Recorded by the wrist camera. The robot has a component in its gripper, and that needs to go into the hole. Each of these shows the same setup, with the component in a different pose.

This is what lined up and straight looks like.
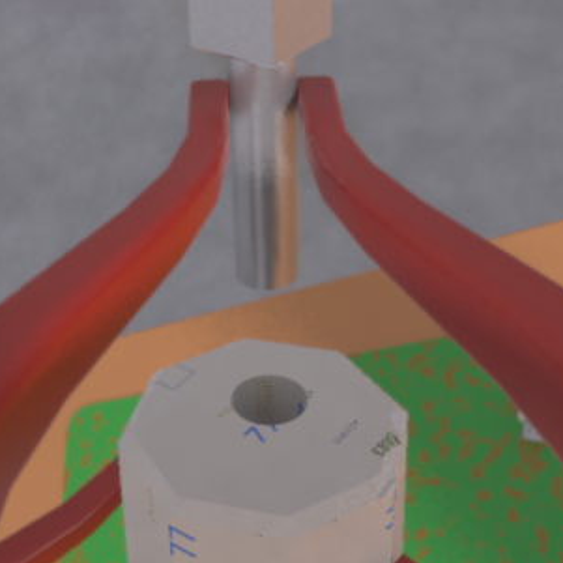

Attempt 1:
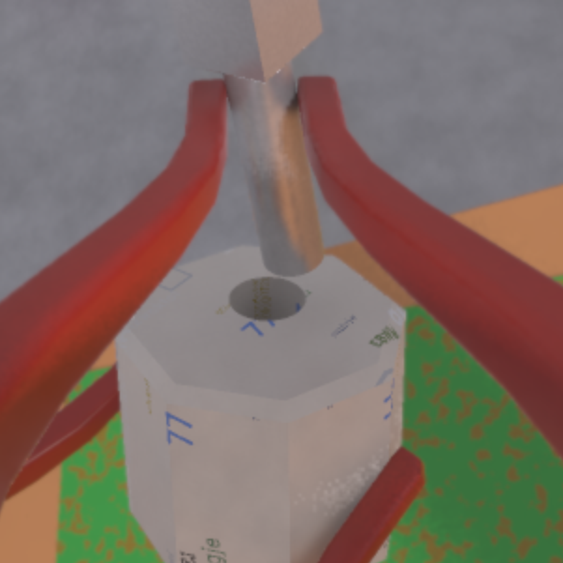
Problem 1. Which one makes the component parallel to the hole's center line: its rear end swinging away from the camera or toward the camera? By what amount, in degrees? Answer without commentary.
away, 9°

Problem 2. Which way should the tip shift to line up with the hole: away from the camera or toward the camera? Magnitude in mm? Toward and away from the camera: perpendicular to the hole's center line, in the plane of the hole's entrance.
away, 2 mm

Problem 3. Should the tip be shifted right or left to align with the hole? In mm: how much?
left, 4 mm
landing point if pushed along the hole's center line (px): (294, 303)

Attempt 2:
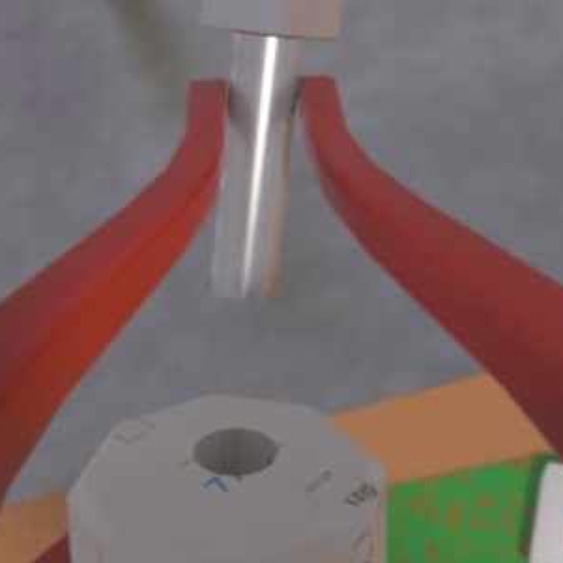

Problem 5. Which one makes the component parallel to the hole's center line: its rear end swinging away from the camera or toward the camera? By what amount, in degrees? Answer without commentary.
toward, 9°

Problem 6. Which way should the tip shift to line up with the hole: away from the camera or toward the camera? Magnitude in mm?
toward, 3 mm

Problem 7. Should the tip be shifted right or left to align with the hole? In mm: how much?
left, 2 mm
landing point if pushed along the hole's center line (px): (246, 440)

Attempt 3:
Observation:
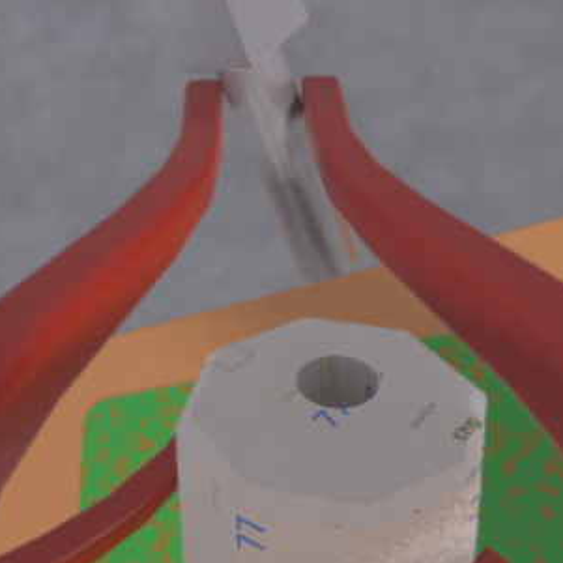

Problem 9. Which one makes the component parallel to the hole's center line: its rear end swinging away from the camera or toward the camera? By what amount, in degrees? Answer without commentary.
away, 2°

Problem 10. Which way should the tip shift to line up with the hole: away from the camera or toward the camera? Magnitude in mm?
toward, 9 mm

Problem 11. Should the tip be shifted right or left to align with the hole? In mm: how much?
right, 2 mm
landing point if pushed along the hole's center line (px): (327, 343)

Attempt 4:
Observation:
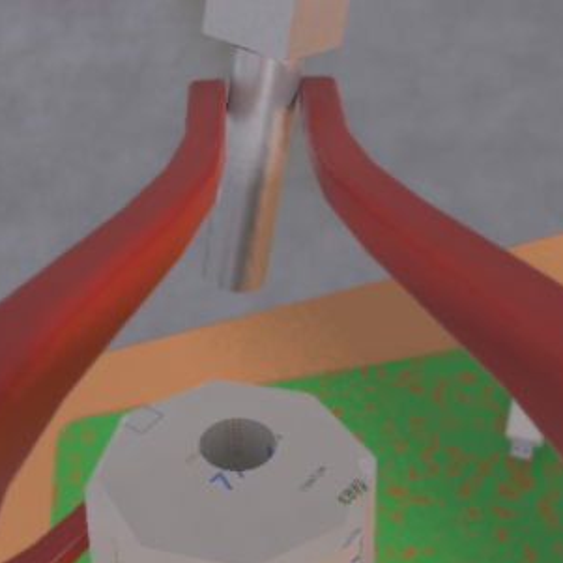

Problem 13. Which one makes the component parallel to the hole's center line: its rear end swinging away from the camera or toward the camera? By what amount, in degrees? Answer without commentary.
toward, 3°

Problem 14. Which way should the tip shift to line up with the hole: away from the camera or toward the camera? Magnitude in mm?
toward, 2 mm

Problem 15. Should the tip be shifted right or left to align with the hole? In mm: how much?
0 mm
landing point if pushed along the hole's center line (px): (239, 436)

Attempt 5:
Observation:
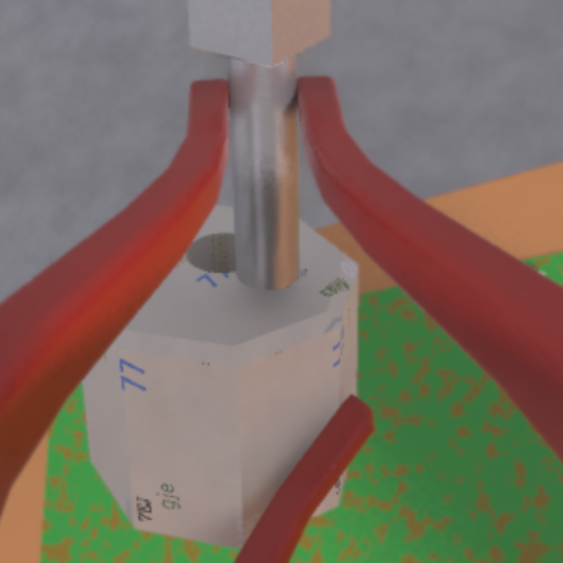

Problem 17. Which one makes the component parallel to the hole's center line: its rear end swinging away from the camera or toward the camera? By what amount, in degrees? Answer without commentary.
0°

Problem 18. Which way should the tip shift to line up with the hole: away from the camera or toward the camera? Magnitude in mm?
away, 12 mm

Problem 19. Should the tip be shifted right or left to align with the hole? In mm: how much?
left, 7 mm
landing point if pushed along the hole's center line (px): (268, 293)

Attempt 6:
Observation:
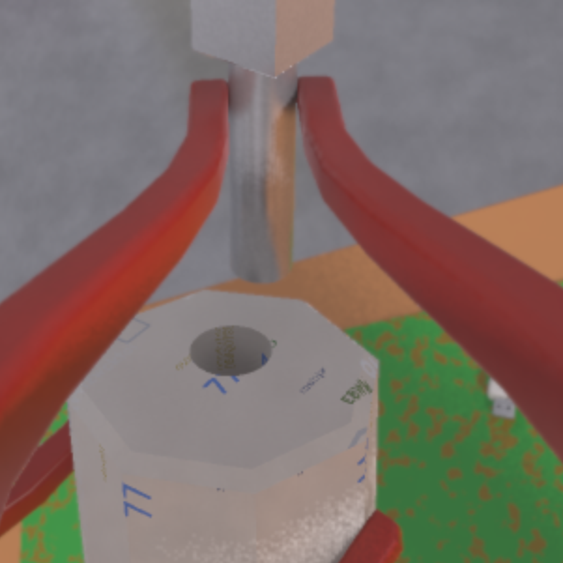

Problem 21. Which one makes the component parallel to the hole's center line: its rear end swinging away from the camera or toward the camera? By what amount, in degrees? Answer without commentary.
away, 5°

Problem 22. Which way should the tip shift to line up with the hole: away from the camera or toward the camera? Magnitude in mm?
toward, 10 mm

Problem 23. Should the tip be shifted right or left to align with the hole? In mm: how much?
left, 5 mm
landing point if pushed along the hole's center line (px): (262, 310)

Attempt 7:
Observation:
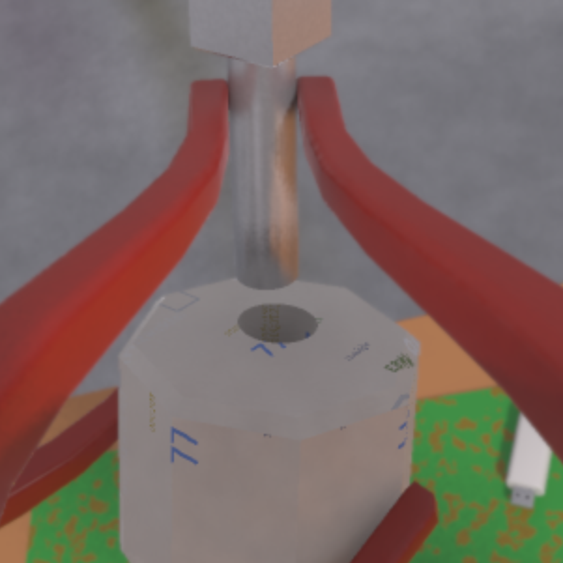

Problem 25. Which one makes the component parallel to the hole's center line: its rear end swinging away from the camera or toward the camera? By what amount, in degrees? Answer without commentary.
away, 6°

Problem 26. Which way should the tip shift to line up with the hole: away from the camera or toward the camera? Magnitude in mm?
0 mm

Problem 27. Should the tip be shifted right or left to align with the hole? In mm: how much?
right, 2 mm
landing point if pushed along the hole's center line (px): (264, 322)
